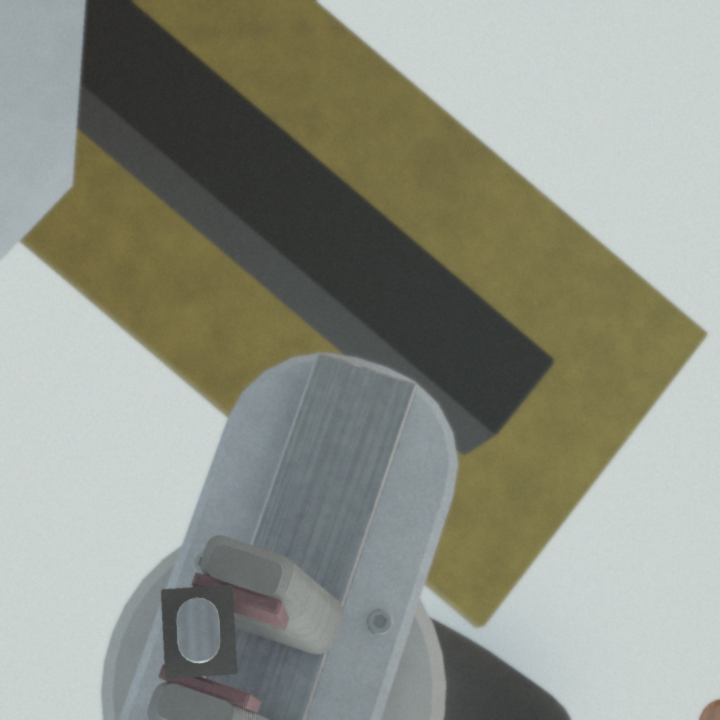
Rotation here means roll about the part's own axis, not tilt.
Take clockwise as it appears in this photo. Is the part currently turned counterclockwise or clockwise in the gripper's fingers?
counterclockwise

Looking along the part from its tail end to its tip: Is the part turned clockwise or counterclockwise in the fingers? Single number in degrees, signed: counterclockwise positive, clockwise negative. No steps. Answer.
-23

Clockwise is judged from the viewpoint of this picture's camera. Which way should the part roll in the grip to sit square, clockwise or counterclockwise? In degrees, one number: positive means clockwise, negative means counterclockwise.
23
